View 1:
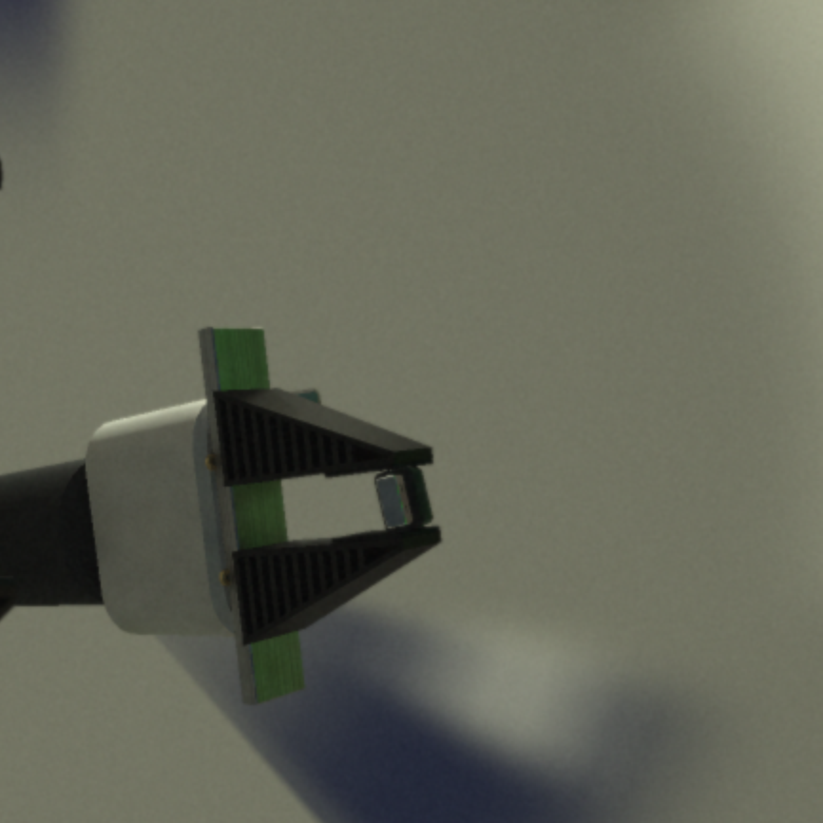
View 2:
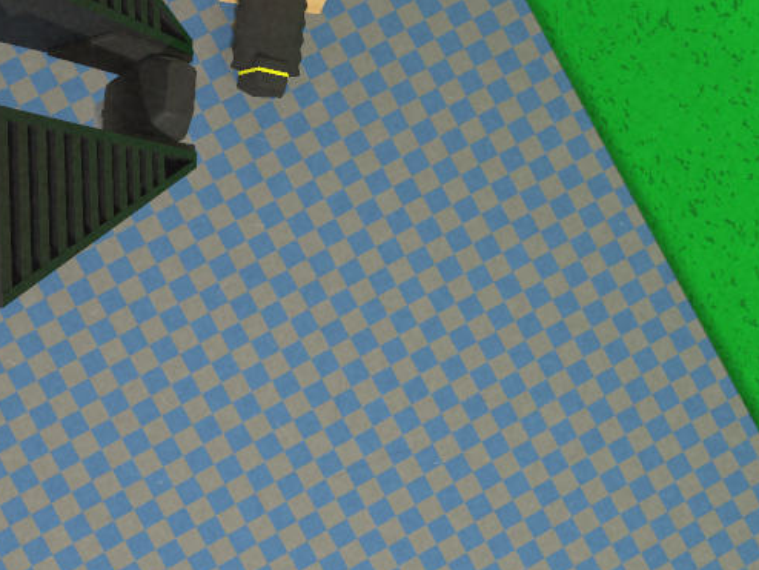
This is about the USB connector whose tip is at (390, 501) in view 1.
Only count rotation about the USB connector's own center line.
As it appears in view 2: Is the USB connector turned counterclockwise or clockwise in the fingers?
clockwise
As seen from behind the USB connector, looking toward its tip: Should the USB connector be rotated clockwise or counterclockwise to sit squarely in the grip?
counterclockwise
